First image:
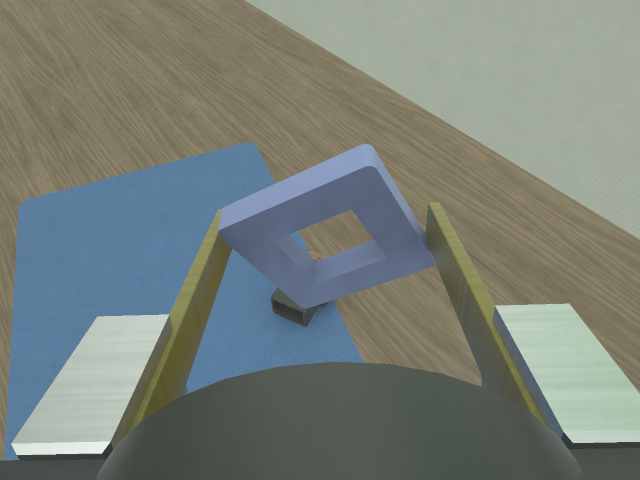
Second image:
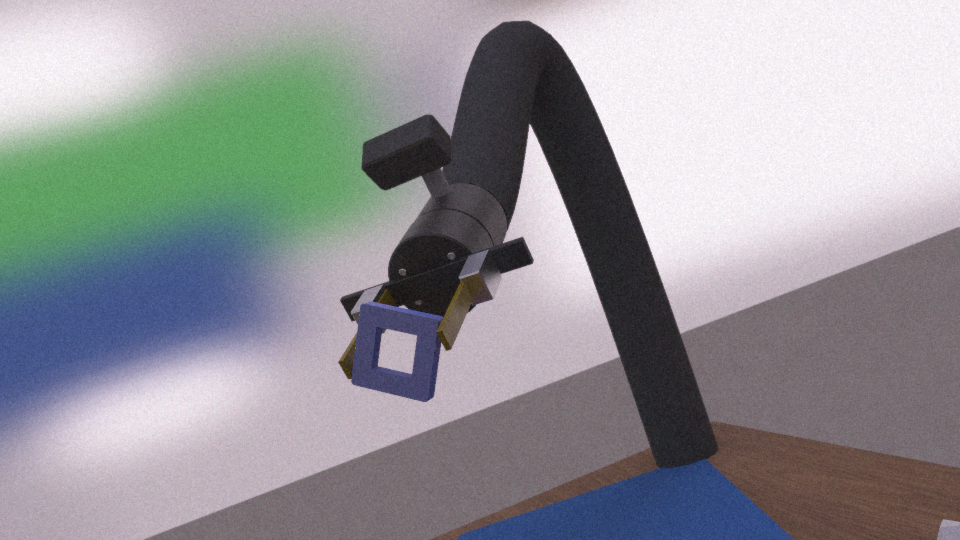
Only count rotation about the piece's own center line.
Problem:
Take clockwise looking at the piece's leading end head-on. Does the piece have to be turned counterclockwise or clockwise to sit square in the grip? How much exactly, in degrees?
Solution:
Counterclockwise, 27.4 deg

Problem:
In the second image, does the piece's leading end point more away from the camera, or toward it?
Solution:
Toward

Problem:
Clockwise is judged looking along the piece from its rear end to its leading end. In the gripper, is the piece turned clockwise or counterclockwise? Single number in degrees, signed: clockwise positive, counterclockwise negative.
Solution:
-27.4
